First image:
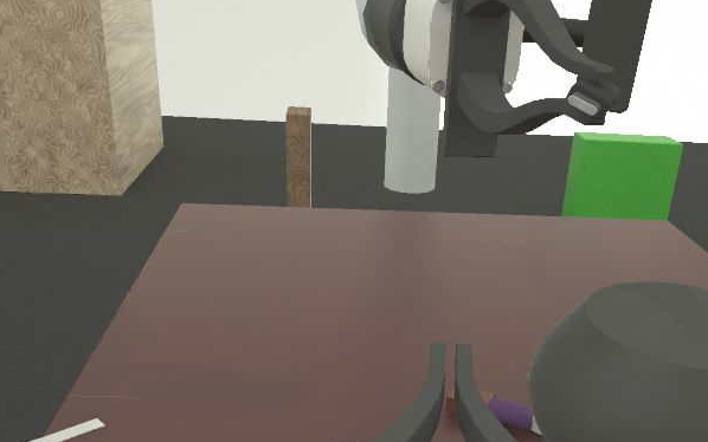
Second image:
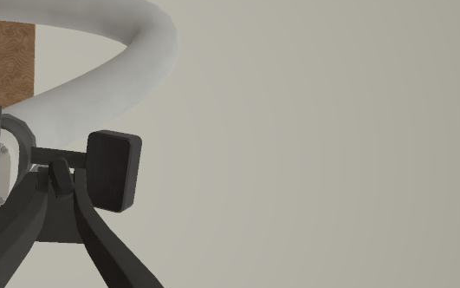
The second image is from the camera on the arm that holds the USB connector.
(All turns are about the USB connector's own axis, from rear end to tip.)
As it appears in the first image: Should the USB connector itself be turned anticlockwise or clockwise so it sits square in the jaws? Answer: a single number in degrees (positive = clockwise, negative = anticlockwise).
-20
